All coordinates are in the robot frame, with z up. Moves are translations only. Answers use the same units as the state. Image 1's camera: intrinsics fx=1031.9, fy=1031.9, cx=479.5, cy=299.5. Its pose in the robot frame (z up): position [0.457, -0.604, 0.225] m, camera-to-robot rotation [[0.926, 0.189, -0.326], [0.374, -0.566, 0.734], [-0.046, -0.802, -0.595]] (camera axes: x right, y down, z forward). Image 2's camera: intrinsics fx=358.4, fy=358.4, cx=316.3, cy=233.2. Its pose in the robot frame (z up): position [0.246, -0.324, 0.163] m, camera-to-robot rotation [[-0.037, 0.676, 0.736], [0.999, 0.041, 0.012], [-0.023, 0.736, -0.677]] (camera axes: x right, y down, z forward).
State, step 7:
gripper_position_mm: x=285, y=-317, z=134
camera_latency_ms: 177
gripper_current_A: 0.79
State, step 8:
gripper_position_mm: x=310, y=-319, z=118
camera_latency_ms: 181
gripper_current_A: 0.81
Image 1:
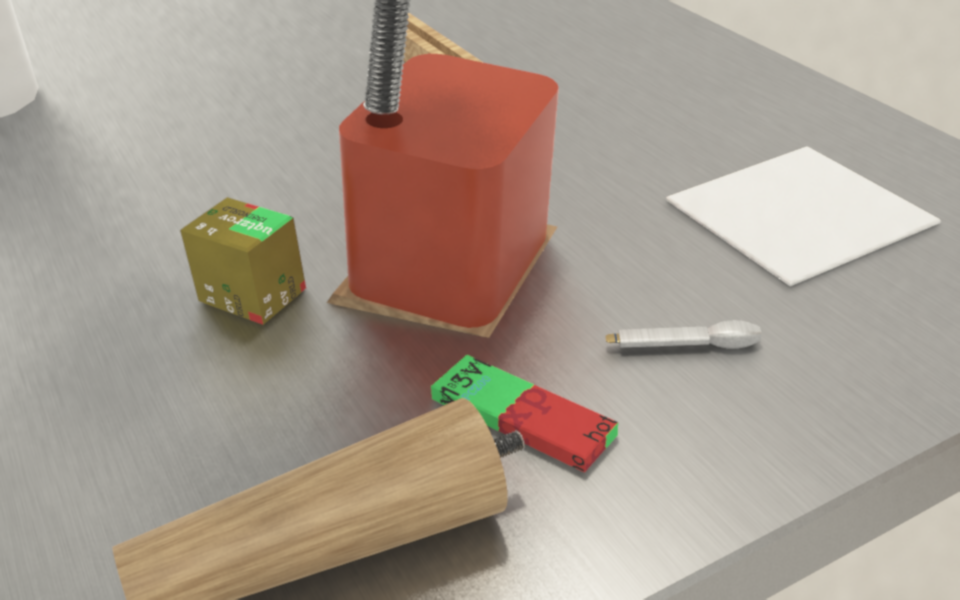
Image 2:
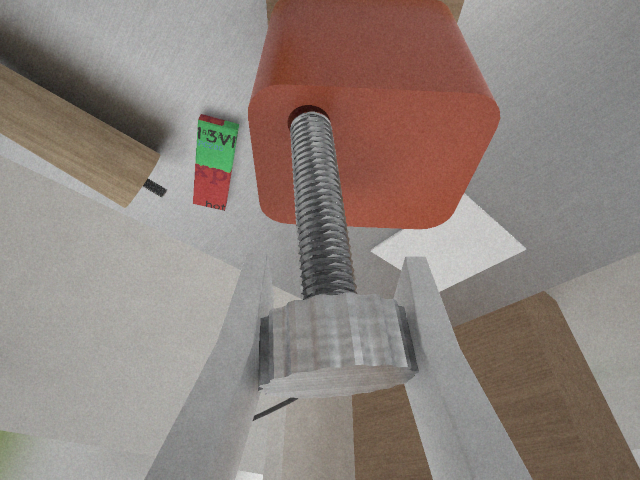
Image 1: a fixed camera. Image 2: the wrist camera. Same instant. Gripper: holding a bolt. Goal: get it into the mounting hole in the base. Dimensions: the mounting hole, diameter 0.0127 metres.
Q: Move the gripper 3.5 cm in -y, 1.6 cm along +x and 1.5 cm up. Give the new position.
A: x=326, y=-354, z=133
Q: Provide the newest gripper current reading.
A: 0.81 A
